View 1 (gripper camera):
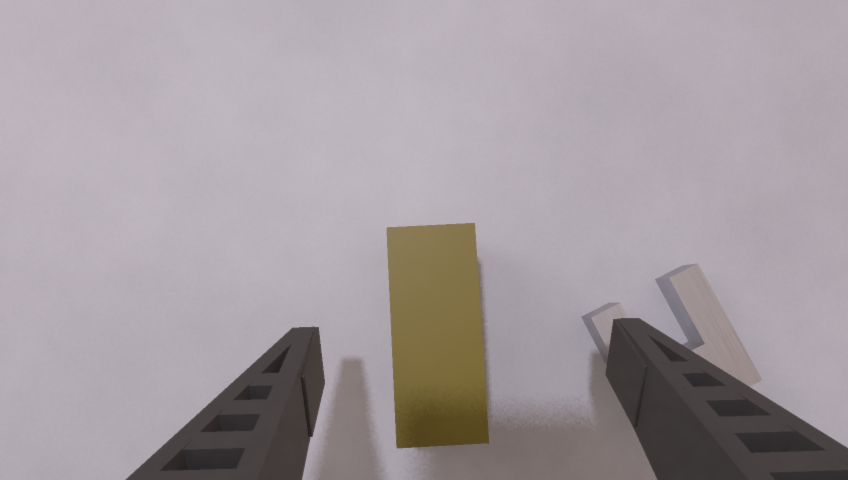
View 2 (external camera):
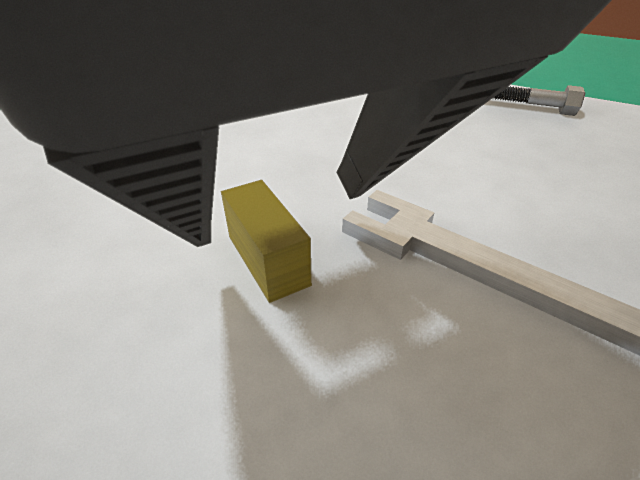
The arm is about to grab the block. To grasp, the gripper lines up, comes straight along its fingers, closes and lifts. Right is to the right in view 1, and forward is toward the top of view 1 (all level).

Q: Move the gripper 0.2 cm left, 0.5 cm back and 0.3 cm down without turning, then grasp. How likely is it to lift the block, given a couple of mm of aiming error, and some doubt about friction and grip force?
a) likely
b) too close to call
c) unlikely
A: b

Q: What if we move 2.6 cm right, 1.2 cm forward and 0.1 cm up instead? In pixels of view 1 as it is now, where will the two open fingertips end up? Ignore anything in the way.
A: (442, 300) and (726, 292)

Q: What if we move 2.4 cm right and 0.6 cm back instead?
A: (432, 381) and (719, 372)

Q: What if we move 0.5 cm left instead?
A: (298, 355) and (585, 347)

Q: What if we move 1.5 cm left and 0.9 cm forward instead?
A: (254, 312) and (539, 304)
